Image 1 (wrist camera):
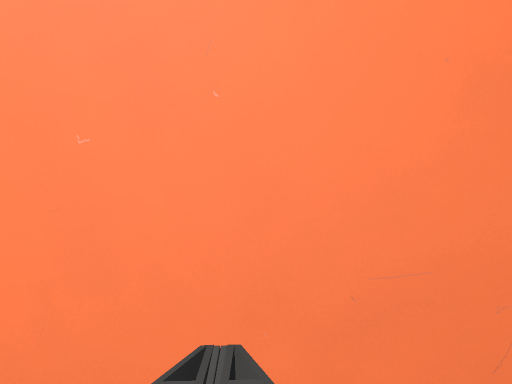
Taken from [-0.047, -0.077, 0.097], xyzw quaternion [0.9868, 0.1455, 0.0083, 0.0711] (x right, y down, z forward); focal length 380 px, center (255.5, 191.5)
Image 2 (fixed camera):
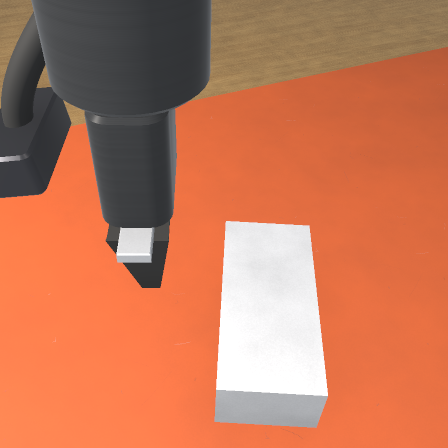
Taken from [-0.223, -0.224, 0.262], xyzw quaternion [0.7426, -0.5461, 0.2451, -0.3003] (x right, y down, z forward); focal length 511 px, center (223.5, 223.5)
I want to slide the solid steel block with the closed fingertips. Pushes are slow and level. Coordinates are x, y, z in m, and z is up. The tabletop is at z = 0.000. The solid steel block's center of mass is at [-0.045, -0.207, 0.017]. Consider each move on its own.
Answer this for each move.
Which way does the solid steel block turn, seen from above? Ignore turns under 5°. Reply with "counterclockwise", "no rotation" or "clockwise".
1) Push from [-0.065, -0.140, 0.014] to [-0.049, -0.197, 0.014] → no rotation
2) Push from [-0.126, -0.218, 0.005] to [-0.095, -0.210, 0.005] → no rotation
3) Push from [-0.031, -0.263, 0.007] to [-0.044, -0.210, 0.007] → no rotation
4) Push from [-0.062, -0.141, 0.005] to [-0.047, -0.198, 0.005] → no rotation
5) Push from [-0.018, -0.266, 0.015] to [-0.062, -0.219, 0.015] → clockwise
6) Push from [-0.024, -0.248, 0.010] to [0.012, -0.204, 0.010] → counterclockwise
